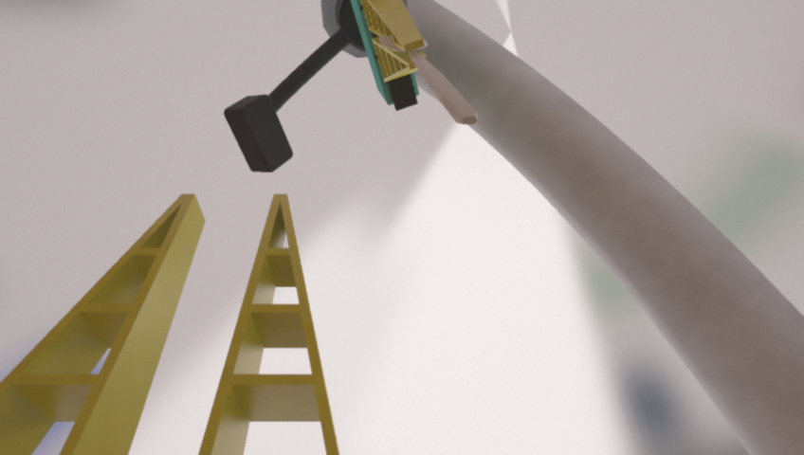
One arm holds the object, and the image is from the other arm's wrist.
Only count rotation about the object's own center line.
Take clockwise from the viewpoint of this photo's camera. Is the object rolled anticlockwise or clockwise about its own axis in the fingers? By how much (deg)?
clockwise, 16.9°
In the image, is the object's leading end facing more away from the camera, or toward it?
toward
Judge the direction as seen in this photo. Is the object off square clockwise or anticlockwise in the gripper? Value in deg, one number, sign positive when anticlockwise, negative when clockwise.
-16.9
